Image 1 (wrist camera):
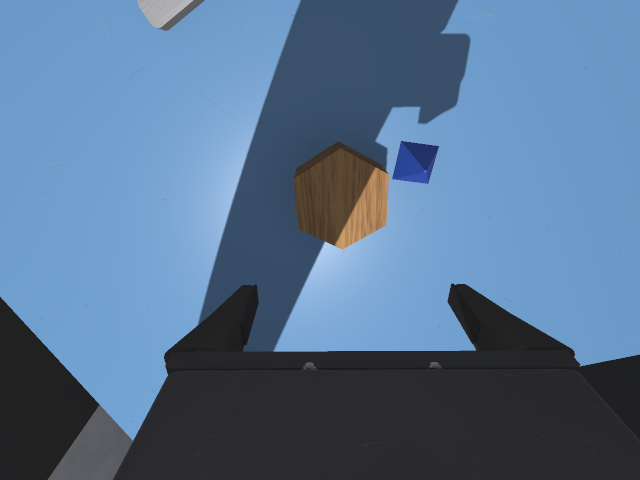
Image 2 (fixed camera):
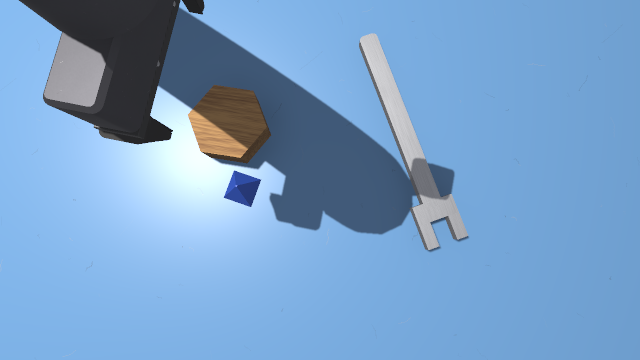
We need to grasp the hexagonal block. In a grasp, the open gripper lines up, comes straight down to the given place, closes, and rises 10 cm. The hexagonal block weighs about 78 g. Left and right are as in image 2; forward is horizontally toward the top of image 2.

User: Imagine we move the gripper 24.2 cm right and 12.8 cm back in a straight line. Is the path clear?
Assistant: Yes
